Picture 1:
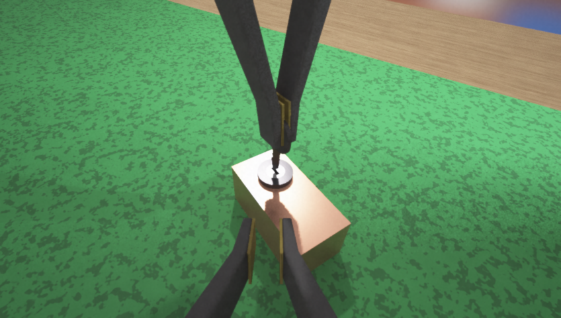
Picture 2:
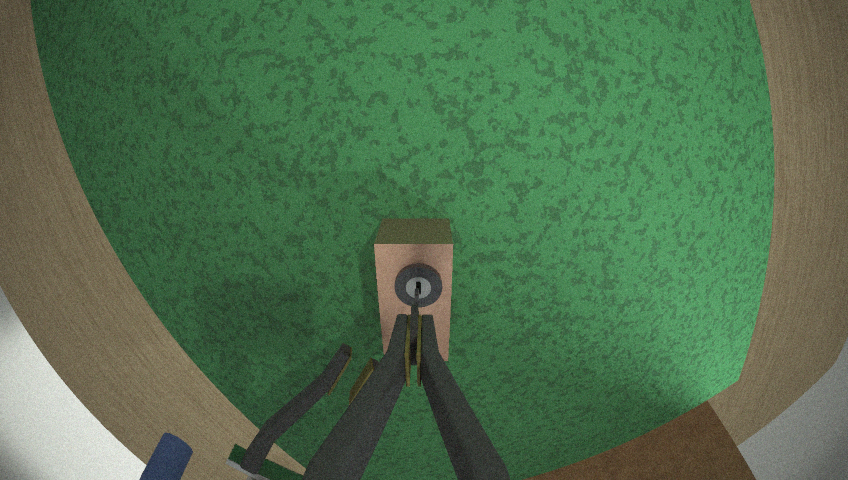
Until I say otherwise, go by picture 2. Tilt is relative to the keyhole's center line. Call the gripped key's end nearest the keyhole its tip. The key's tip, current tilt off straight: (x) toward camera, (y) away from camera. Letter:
x

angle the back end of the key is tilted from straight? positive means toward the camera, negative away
-4°
